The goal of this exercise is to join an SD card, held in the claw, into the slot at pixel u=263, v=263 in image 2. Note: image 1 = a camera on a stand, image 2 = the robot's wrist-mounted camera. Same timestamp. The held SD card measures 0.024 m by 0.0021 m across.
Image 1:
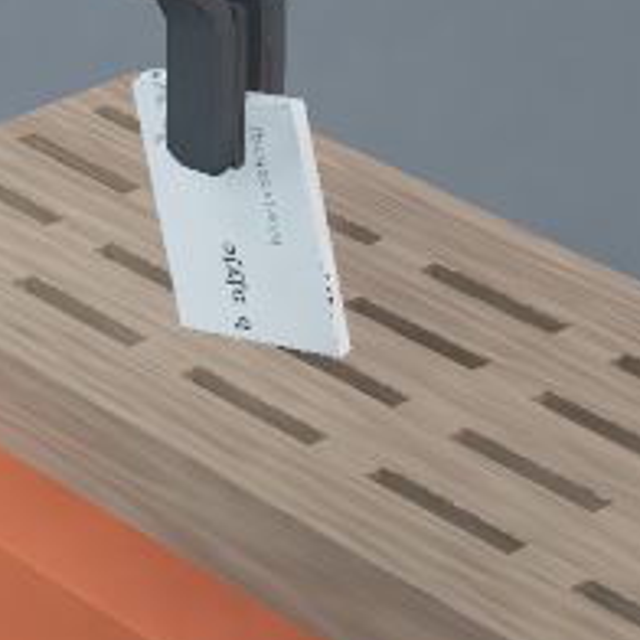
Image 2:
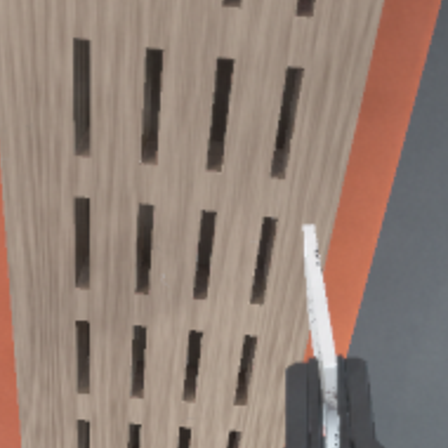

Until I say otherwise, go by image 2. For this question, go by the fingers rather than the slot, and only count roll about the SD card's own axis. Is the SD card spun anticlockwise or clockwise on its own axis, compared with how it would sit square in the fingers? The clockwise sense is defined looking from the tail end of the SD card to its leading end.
Clockwise

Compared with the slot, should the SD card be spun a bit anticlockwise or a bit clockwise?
clockwise

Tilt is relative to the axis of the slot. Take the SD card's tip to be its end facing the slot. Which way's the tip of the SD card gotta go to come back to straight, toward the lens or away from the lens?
Away

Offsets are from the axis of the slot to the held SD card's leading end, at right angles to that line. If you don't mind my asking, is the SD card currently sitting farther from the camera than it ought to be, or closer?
closer

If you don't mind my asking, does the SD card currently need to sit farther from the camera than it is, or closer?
farther

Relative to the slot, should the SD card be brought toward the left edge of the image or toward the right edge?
It should be brought toward the left edge.

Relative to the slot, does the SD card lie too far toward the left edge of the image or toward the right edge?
It lies too far toward the right edge.

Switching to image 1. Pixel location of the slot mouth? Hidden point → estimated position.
[252, 404]

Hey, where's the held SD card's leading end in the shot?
[265, 339]

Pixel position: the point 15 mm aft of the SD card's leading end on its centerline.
[242, 224]

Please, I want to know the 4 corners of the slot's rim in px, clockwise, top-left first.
[178, 373], [198, 364], [329, 435], [308, 444]

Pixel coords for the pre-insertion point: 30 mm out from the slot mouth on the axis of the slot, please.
[239, 182]

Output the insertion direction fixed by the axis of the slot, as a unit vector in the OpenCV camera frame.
[0.05, 0.92, 0.40]

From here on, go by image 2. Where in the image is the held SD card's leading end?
[310, 269]

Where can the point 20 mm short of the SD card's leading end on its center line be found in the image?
[322, 351]

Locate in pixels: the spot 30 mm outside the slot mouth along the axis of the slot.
[262, 363]

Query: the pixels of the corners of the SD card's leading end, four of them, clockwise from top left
[302, 224], [313, 223], [317, 308], [307, 309]

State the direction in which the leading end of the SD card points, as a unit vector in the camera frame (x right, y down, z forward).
[-0.10, -0.64, 0.76]

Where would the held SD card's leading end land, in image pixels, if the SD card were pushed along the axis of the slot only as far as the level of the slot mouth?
[307, 219]

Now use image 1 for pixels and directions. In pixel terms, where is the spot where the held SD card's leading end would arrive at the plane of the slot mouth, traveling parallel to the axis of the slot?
[272, 464]

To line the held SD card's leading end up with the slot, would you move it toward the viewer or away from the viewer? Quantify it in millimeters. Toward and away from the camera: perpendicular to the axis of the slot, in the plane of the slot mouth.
15.2 mm away

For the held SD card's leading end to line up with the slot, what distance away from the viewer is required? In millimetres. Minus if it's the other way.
15.2
